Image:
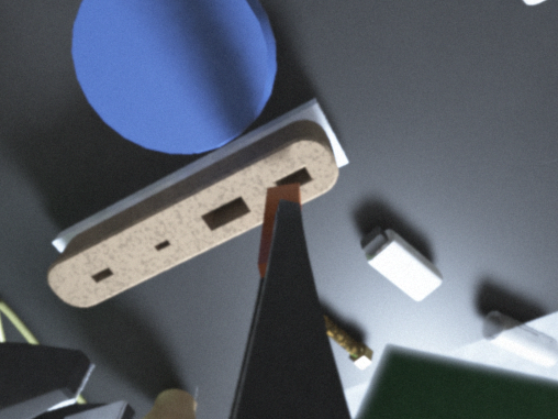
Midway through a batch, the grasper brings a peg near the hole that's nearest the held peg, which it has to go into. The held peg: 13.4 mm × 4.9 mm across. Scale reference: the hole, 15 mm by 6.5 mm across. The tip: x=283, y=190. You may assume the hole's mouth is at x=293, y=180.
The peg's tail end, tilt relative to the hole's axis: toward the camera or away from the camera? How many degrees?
toward, 2 degrees
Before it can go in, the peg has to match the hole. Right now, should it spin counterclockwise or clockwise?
counterclockwise
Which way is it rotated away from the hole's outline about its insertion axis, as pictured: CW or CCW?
CW
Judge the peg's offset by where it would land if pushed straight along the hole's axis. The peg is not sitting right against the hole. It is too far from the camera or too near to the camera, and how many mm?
Too far from the camera, by 1 mm.
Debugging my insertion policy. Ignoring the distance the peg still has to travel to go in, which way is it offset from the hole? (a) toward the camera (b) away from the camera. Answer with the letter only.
b
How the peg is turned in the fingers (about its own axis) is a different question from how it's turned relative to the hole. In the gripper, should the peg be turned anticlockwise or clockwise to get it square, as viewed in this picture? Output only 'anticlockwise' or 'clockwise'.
clockwise
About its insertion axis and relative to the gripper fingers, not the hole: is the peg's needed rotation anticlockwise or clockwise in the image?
clockwise
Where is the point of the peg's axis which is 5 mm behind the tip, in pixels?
x=283, y=195
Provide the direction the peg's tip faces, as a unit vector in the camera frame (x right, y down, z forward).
[0.00, -0.37, 0.93]
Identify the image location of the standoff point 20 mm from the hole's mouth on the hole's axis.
x=294, y=202
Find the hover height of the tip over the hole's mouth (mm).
8 mm
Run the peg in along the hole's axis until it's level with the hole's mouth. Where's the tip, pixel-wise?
x=283, y=182
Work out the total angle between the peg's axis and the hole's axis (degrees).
2 degrees
